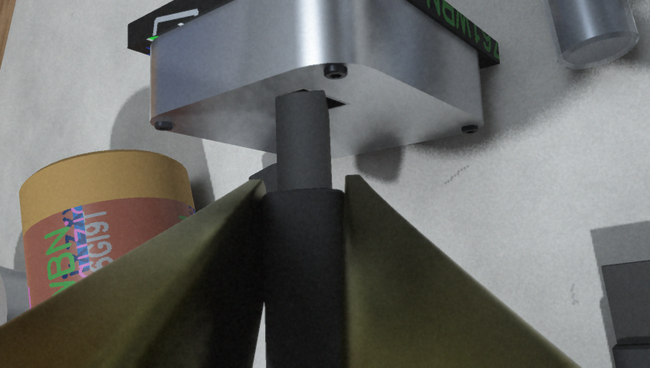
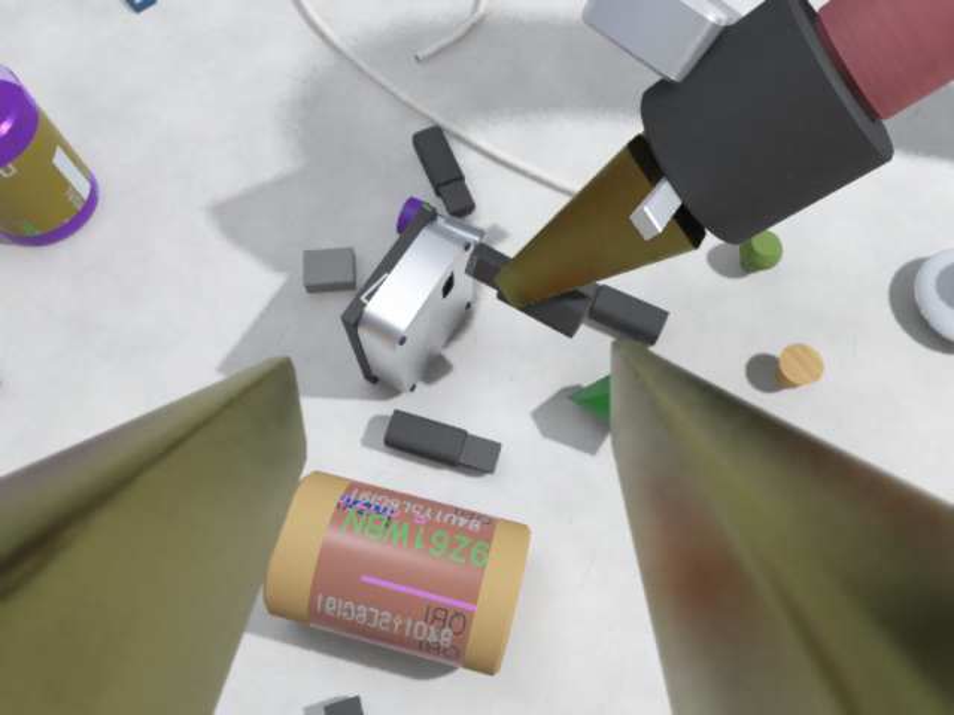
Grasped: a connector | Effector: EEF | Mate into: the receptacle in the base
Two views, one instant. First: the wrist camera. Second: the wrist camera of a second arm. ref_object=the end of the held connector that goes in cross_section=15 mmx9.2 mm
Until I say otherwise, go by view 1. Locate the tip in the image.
x=303, y=103

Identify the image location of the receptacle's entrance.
x=309, y=101

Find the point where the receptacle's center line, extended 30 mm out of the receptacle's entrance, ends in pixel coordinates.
x=314, y=235

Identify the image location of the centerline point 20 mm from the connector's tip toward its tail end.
x=306, y=208

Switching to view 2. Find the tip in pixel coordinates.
x=471, y=259

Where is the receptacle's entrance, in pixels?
x=448, y=286

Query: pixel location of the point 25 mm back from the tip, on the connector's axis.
x=520, y=285

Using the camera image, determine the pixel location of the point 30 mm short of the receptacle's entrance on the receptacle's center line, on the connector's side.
x=505, y=317

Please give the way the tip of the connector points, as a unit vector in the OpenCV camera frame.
[-0.86, -0.48, 0.18]

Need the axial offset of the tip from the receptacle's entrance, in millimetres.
6

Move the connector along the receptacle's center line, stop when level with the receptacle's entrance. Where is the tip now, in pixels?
x=459, y=253

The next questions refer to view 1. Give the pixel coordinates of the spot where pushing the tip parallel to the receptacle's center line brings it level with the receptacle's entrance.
x=302, y=72

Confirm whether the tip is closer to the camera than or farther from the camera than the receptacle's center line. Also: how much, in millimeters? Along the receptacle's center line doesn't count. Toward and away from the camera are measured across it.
18 mm closer

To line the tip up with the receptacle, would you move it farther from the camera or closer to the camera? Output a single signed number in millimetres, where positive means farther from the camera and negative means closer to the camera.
18

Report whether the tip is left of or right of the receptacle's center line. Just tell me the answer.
left

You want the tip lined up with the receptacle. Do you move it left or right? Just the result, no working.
right

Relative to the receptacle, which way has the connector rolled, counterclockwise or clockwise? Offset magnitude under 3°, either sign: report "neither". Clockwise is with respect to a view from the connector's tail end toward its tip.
clockwise
